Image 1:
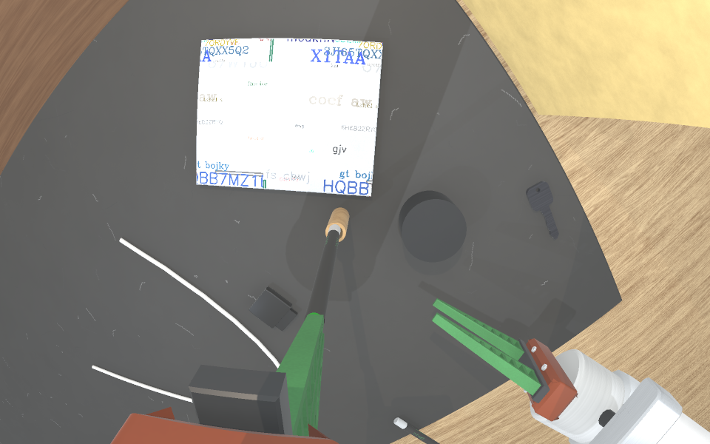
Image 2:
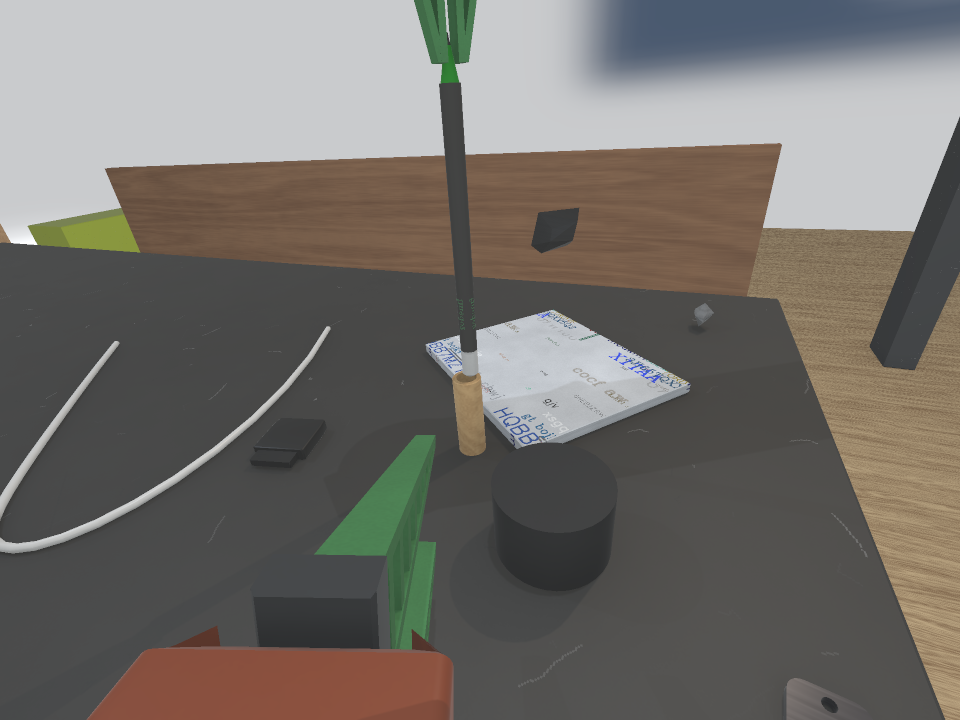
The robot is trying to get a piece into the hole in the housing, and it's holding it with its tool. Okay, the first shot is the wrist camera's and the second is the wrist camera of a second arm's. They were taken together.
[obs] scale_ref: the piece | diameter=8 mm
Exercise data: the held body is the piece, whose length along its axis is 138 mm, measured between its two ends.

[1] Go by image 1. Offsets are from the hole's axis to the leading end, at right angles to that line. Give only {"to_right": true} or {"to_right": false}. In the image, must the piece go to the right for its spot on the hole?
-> {"to_right": true}
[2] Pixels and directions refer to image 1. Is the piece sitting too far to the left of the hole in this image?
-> Yes
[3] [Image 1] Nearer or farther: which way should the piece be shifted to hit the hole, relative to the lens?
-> Farther
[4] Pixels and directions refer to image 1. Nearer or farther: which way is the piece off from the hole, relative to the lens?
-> Nearer
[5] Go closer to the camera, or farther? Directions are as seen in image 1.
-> Farther.
